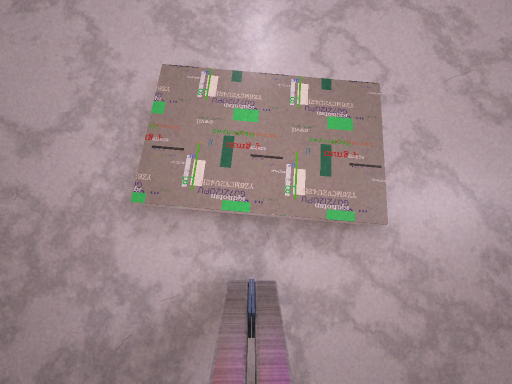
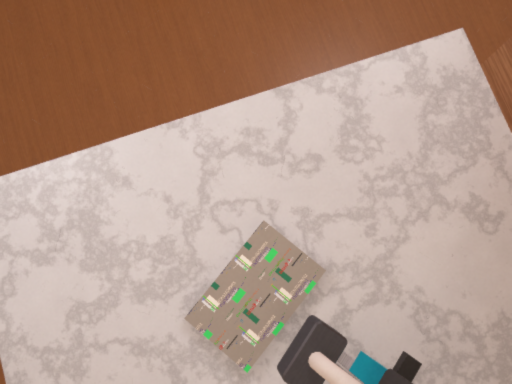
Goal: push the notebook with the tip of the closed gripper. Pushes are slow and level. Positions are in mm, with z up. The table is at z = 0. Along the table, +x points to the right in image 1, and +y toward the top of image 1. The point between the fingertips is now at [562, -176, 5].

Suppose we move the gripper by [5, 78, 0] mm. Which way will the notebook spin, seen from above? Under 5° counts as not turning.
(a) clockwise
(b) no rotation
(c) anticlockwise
b
